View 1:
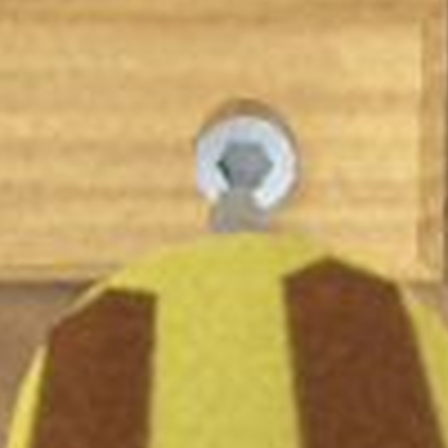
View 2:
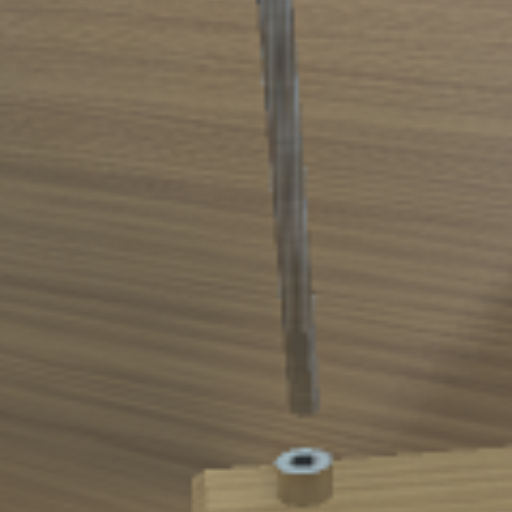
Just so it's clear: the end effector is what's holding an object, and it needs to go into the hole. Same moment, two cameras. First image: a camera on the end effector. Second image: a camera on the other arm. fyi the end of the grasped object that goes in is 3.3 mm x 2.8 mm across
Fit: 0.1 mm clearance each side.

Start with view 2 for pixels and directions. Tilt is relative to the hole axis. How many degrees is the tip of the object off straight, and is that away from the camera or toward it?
5°, away from the camera

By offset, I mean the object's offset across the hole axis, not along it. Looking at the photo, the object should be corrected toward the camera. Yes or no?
Yes

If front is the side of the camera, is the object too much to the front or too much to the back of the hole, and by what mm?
Too much to the back, 1.2 mm.

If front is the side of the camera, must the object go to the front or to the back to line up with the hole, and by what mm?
To the front, 1.2 mm.
